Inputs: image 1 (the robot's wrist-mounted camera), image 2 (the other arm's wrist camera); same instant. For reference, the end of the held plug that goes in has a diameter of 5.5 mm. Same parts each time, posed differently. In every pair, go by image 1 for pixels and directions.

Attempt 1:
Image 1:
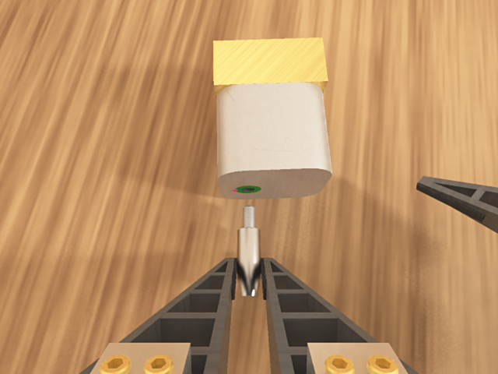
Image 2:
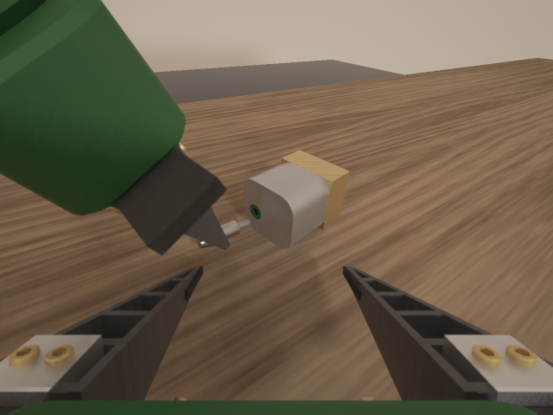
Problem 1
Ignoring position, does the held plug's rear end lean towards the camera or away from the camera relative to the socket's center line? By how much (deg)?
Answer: 5 deg towards
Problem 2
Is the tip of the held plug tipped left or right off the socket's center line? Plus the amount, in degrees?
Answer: 2 deg right
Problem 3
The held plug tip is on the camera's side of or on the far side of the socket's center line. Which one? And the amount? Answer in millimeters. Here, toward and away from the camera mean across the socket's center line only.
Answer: 5 mm to the far side
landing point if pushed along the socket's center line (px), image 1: (248, 192)
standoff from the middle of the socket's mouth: 6 mm

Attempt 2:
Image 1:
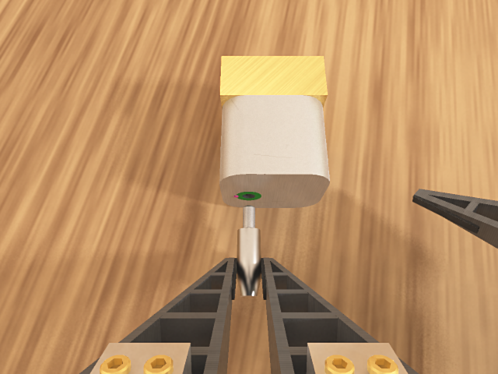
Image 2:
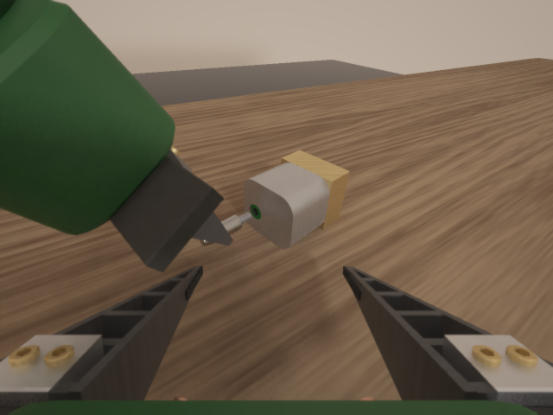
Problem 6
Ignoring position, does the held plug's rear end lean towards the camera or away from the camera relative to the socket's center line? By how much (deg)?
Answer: 0 deg
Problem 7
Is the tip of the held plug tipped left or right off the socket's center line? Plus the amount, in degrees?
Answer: 0 deg
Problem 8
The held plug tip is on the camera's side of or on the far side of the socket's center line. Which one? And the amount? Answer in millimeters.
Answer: 0 mm
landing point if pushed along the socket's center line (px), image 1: (249, 196)
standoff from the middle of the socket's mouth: 5 mm

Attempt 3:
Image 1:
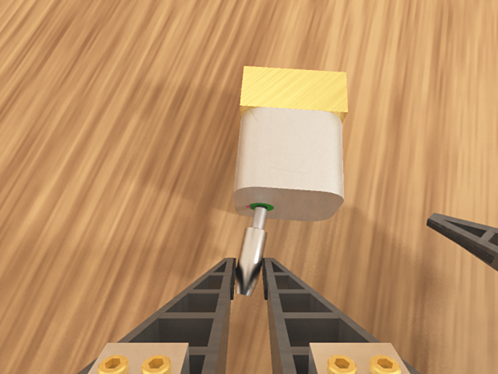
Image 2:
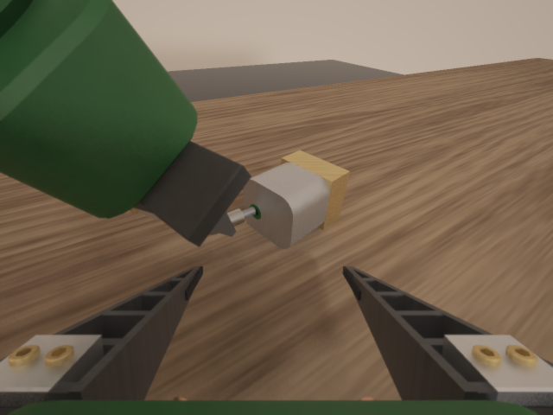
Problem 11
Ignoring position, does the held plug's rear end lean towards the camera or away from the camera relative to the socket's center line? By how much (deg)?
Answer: 0 deg
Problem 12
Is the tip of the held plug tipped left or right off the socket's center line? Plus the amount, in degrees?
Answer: 7 deg right
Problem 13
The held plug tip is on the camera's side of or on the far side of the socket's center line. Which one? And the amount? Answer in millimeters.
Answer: 2 mm to the camera's side
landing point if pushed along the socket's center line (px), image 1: (261, 205)
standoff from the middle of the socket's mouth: 1 mm

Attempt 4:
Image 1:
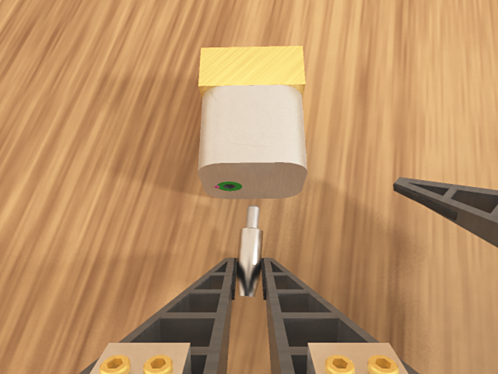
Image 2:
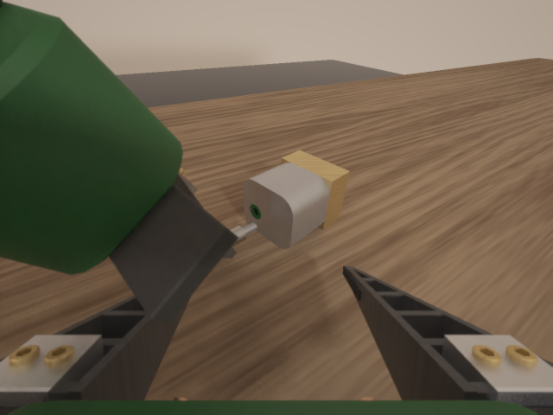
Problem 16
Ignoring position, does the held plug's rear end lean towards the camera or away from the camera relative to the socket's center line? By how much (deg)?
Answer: 2 deg away
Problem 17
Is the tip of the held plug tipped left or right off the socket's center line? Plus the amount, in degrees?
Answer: 5 deg right
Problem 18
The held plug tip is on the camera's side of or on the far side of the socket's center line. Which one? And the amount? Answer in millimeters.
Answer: 0 mm
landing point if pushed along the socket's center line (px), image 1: (253, 186)
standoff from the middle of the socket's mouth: 10 mm
